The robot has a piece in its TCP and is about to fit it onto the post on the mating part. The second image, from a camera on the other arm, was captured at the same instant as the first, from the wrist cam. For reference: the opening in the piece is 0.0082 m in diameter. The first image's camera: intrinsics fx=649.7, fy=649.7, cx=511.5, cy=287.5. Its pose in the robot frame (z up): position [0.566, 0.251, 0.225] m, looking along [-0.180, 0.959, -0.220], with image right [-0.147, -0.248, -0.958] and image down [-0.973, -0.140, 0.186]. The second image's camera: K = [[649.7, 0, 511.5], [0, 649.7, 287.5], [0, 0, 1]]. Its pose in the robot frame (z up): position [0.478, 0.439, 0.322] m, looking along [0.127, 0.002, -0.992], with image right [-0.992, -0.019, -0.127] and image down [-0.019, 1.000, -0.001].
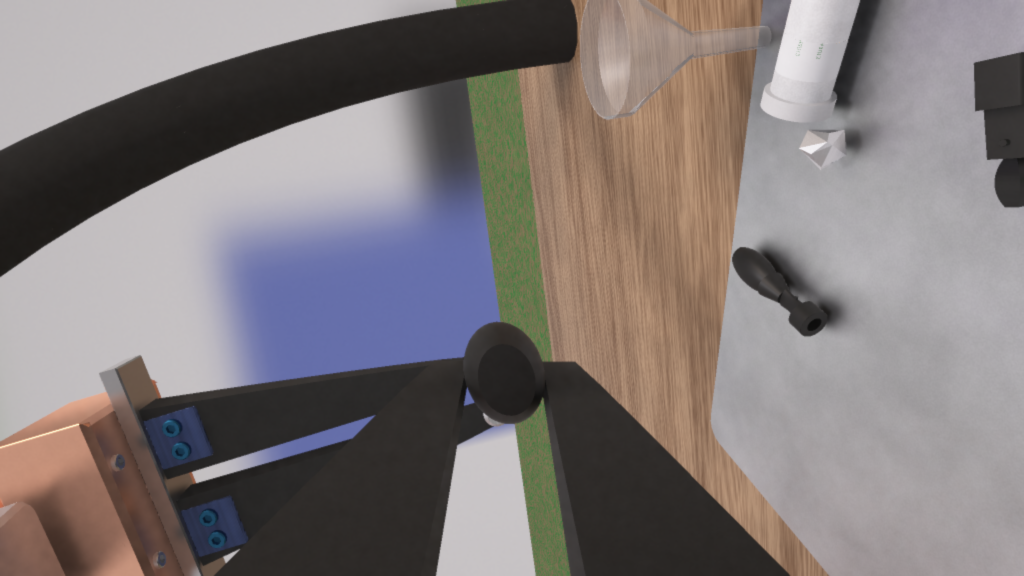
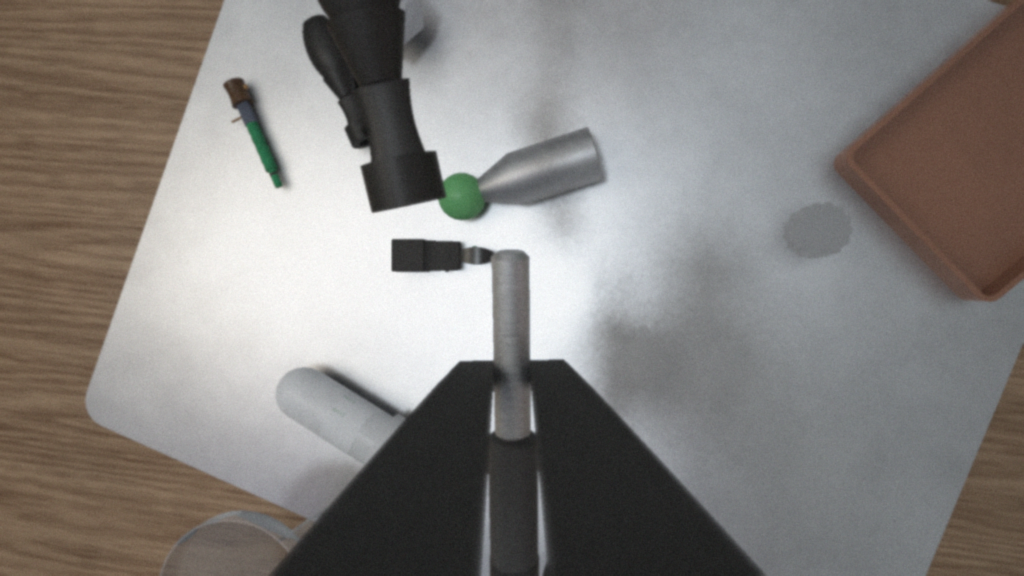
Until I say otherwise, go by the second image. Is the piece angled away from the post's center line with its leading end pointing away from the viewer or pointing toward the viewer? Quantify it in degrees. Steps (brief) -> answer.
If it were straight, the piece would be seen about 84° from end-on
It's seen about 91° from end-on
Its tail end leans 91 - 84 = 7° away from the viewer, so its leading end points toward the viewer
So: 7° toward
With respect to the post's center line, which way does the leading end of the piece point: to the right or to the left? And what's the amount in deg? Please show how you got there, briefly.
Leading end at (409,205)
30 mm back along its center line: (375,57)
If it were straight, that would be at (401,52)
The difference has a component of 28.4 px to the left
At about 5.11 px/mm, that's 28.4 / 5.11 = 5.6 mm
Its tail end leans asin(5.6 / 30) = 11° that way, so its leading end points to the right
So: 11° right
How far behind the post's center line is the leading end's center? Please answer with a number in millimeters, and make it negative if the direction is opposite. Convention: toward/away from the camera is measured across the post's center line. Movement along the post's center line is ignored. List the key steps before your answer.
The second image: leading end at (409,205), post at (510,251)
The first image: leading end at (497,353), post at (496,415)
Let g be the gap along the axis, d the offset away from the second image's camera, and s the offset to the right in the second image
s ≈ -20.2 mm
In the second image it looks 9.7 mm out along the axis: 0.98 g + 0.18 d + 0.01 s = 9.7
In the first image it looks -0.4 mm across the axis (right is positive): 0.92 d + 0.39 s = -0.4
Solving: g = 8.6 mm, d = 8.1 mm
So: 8.1
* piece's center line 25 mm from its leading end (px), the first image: (500,360)
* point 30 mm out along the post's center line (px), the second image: (508,95)
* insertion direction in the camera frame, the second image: [0.01, 0.97, 0.24]
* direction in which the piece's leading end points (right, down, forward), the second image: [0.21, 0.97, 0.14]
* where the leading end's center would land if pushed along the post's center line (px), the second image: (411,246)
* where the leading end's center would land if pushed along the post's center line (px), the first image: (497,345)
